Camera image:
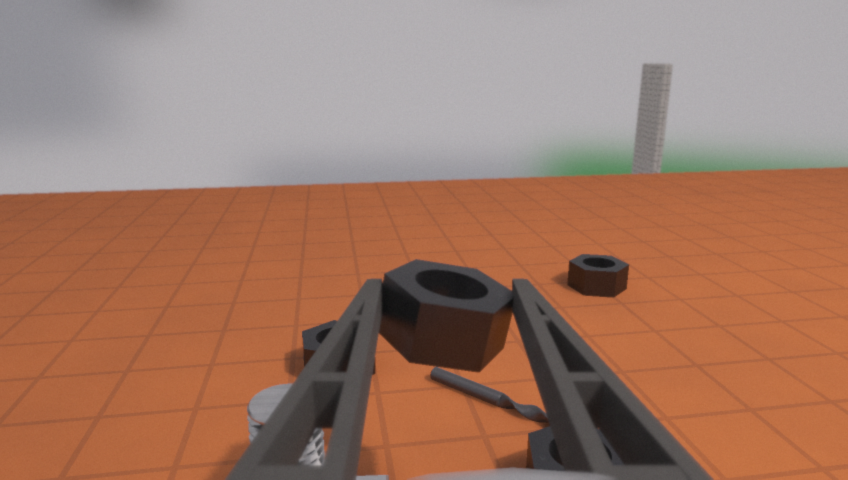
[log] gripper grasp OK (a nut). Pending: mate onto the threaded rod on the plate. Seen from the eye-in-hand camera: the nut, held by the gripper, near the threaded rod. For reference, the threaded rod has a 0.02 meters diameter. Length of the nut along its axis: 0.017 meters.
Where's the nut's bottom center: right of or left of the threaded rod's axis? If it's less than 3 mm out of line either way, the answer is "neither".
Right
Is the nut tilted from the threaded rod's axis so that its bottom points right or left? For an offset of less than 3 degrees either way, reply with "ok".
Left
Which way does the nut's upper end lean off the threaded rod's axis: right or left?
Right
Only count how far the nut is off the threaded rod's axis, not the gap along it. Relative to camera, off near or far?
Far
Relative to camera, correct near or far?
Near
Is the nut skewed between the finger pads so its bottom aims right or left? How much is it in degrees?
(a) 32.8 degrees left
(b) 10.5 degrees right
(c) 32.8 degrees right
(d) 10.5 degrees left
d
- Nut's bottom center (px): (439,339)
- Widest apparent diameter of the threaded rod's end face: 70 px
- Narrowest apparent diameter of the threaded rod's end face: 36 px
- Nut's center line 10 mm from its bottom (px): (446,307)
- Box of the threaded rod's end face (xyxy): [248, 383, 318, 420]
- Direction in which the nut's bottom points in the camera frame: [-0.18, 0.94, 0.29]
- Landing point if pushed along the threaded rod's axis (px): (439,377)
